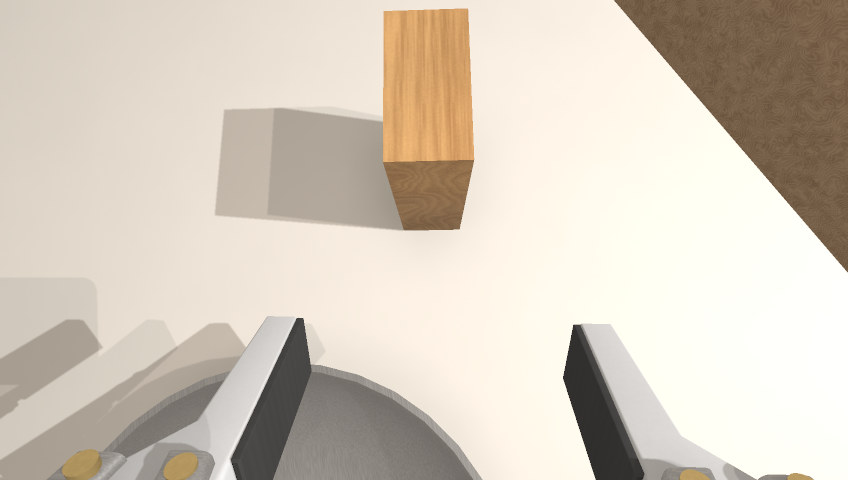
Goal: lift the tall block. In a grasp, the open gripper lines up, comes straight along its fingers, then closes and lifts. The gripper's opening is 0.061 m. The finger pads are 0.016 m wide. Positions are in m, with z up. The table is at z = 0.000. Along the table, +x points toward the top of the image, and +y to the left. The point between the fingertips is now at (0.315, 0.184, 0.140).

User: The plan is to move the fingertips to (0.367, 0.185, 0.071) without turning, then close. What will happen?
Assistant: The fingers miss it, and close on air.

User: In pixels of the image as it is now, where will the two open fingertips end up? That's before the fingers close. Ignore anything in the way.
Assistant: (360, 211) and (509, 214)
